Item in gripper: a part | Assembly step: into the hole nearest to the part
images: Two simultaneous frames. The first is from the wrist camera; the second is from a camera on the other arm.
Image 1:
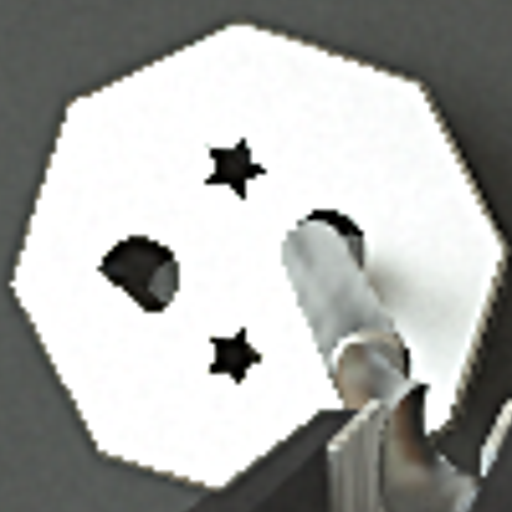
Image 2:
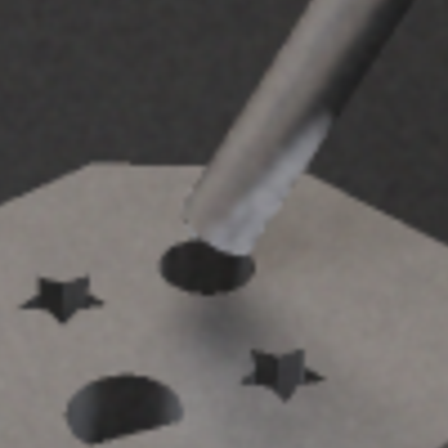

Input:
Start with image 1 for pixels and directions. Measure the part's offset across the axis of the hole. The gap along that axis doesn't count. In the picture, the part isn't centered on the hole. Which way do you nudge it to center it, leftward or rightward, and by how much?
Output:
Rightward, 1.6 mm
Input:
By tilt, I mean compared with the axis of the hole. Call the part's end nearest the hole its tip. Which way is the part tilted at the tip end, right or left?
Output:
Left
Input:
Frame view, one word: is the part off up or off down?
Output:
down
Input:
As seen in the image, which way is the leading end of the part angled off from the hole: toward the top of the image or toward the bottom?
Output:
top
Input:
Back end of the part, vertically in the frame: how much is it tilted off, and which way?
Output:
23°, down
